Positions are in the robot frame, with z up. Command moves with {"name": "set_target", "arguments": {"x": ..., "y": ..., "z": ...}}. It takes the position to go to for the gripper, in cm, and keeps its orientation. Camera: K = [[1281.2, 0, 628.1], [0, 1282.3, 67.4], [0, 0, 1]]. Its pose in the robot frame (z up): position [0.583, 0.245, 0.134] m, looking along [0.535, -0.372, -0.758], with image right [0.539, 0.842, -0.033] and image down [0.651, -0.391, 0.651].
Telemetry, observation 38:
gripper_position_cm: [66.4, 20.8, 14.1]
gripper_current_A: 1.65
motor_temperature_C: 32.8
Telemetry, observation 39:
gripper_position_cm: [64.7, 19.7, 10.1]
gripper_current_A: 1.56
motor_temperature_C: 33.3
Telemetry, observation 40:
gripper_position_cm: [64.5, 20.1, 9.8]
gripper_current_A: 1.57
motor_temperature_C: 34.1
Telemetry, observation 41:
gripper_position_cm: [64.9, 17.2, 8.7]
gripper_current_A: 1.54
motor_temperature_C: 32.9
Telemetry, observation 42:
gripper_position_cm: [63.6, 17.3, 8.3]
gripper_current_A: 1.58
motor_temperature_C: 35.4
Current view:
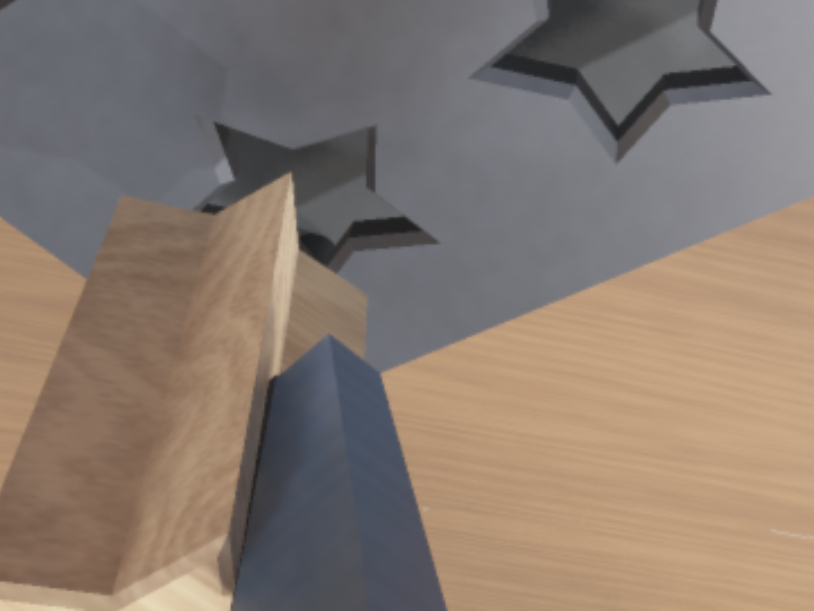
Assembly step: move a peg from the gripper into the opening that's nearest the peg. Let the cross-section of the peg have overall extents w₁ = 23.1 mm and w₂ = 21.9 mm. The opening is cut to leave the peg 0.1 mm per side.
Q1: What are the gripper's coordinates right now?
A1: [63.6, 17.3, 8.3]

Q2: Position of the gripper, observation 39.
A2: [64.7, 19.7, 10.1]
